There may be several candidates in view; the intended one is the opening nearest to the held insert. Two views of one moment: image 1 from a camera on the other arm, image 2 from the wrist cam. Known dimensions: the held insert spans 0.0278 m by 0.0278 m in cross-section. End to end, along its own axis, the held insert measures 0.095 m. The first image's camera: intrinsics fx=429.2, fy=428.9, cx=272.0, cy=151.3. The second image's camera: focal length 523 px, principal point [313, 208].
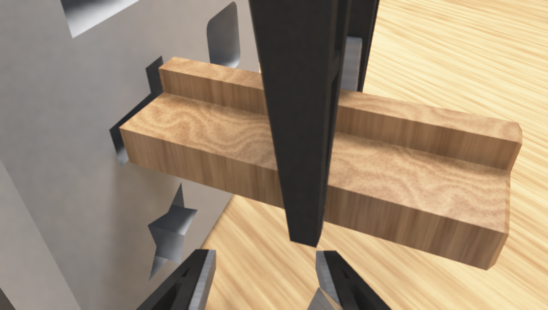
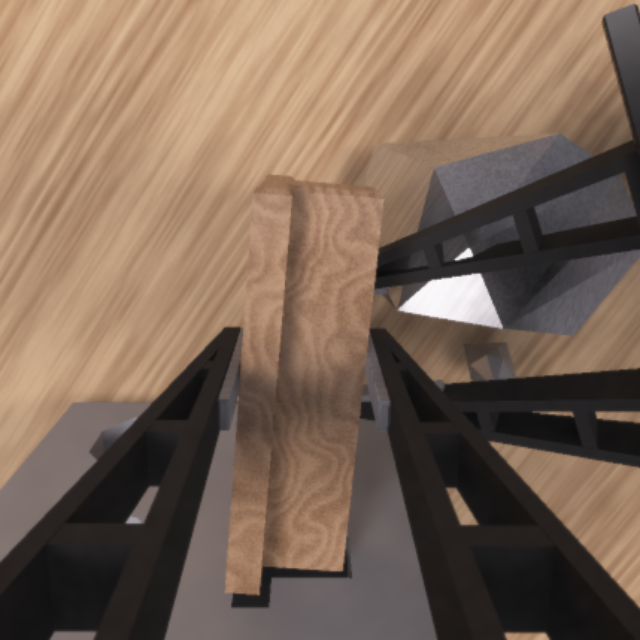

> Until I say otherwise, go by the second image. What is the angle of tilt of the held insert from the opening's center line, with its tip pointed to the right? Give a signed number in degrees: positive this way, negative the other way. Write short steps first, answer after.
Tip at [286, 552]
50 mm back along its center line: [303, 370]
If it were straight, that would be at [288, 369]
The difference has a component of 15.4 px to the right
At about 4.14 px/mm, that's 15.4 / 4.14 = 3.7 mm
Its back end leans asin(3.7 / 50) = 4° that way, so its tip points to the left
=> -4

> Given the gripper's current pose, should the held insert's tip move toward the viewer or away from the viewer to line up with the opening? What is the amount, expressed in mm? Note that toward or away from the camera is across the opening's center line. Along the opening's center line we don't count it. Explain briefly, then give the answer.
The second image: tip at [286, 552], opening at [294, 556]
The first image: tip at [152, 118], opening at [144, 120]
Let g be the gap along the axis, d the offset away from the second image's camera, and s the offset to the right in the second image
s ≈ -2.0 mm
In the second image it looks 1.0 mm out along the axis: 0.73 g + 0.68 d + 0.01 s = 1.0
In the first image it looks -1.1 mm across the axis (down is positive): 0.76 d + 0.65 s = -1.1
Solving: g = 1.2 mm, d = 0.3 mm
=> Toward, 0.3 mm

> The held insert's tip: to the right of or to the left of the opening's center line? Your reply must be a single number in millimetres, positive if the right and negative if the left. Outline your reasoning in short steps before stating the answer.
Tip at [286, 552], opening at [294, 556]
Gap along the axis ≈ 1.1 mm
Pushed straight in, it lands at [286, 556]
Its miss has a component of 7.8 px to the left
Scale that way ≈ 3.89 px/mm
Offset = 7.8 / 3.89 = 2.0 mm
=> -2.0

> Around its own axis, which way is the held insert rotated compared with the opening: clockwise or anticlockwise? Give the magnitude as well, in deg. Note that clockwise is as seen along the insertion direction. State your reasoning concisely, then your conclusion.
Across its tip, its midline runs from [237, 548] to [335, 555]
Matched to the opening, that would run from [237, 548] to [335, 555]
So it's rolled about 0°
=> 0°
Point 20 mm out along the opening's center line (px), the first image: [206, 133]
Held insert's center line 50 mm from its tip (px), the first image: [311, 159]
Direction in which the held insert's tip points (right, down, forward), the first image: [-0.91, -0.24, 0.34]
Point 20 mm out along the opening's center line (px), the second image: [295, 486]
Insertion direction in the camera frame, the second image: [-0.01, 0.99, 0.16]
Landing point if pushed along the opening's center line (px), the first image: [148, 117]
